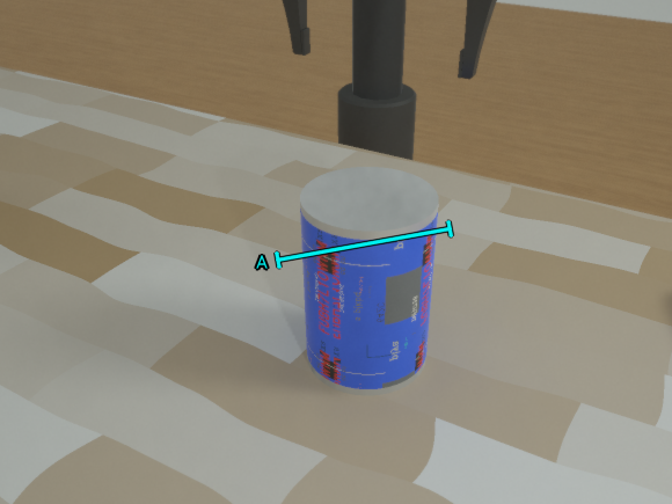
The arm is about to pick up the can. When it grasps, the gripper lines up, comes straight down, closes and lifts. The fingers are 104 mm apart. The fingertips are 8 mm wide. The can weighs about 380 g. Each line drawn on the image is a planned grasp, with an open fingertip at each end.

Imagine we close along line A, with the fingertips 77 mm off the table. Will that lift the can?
Yes
